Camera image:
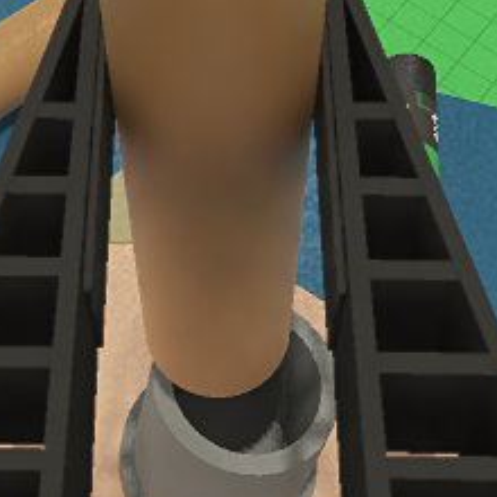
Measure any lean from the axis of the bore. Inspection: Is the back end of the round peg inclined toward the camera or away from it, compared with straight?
The back end is inclined 8° toward the camera.

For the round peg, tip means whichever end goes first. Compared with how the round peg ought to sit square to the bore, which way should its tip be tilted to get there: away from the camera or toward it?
Toward it

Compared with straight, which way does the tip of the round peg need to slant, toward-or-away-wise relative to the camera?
Toward the camera

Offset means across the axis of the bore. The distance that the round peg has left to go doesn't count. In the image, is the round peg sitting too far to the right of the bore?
No

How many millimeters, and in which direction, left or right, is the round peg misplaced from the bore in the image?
6.1 mm, left

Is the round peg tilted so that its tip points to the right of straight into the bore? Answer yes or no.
yes
